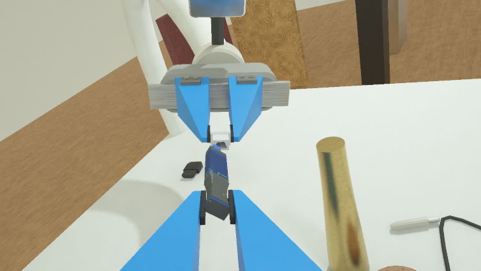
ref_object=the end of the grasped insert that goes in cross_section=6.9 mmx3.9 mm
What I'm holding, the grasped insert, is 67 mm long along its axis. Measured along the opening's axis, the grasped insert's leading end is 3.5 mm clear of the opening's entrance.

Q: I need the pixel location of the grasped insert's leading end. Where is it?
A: (215, 148)

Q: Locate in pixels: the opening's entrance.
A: (220, 145)

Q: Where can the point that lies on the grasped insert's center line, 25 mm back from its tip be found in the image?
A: (216, 166)

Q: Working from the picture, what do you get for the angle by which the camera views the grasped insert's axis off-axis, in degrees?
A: 22

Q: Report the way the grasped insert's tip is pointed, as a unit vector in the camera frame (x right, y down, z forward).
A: [-0.01, -0.43, 0.90]

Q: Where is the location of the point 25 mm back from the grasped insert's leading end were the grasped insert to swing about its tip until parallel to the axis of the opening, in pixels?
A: (216, 168)

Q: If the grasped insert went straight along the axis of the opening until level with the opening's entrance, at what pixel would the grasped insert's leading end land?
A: (215, 145)

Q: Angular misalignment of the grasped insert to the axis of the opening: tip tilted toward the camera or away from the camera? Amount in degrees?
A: 3° away

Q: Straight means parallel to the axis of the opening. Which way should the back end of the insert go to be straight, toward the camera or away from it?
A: Away from the camera, by 3°.

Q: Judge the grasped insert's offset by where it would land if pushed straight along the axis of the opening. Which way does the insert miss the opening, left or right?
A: left

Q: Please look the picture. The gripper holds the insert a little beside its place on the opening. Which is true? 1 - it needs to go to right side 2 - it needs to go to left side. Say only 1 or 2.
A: 1

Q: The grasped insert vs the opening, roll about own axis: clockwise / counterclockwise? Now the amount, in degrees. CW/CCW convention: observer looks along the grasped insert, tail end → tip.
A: 32° clockwise

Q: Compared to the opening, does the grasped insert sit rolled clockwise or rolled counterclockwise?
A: Clockwise

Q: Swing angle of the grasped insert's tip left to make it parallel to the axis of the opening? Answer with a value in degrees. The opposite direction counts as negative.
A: 0

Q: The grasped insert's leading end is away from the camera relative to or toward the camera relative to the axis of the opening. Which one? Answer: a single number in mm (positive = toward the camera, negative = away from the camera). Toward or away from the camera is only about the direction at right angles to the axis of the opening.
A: -0.1

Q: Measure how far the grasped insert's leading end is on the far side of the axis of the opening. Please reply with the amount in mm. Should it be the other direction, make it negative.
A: +0.1
